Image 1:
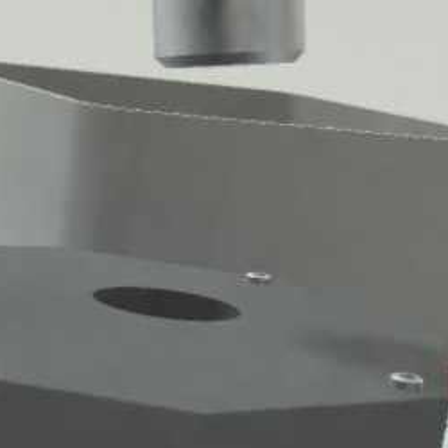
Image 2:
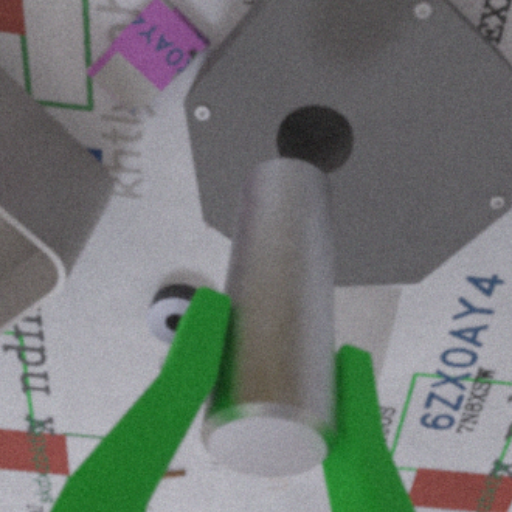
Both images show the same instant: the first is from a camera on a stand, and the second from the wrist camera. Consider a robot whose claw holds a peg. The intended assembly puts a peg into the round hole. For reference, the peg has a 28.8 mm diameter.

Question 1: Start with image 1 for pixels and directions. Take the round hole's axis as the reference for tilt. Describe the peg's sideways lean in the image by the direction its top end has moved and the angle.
Left, 10°

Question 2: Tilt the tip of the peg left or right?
Left

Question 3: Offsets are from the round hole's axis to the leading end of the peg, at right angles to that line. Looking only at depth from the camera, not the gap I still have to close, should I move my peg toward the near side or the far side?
Toward the near side.

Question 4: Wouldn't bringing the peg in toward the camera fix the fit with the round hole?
Yes

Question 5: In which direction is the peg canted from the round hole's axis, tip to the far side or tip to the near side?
Near side

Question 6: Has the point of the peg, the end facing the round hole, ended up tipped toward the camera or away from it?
Toward the camera

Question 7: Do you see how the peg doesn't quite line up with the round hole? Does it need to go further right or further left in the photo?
It needs to go further left.

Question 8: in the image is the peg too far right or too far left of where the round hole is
too far right

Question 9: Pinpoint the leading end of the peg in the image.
(229,65)

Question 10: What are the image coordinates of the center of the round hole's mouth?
(166,303)

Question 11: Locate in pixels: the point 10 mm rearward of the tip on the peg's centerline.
(228,11)

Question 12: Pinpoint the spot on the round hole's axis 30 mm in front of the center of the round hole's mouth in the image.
(186,149)

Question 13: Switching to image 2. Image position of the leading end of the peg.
(287,191)

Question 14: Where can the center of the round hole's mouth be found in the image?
(315,141)

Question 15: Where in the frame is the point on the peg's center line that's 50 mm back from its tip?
(277,320)

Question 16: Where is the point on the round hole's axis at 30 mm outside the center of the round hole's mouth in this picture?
(314,179)

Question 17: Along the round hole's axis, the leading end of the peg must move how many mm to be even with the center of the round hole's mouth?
46.1 mm

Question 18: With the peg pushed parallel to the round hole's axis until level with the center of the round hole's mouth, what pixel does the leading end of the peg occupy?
(292,130)

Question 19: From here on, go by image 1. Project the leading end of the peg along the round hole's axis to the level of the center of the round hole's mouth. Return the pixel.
(197,300)

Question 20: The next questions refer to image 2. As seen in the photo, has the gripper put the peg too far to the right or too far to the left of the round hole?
It has put it too far to the left.
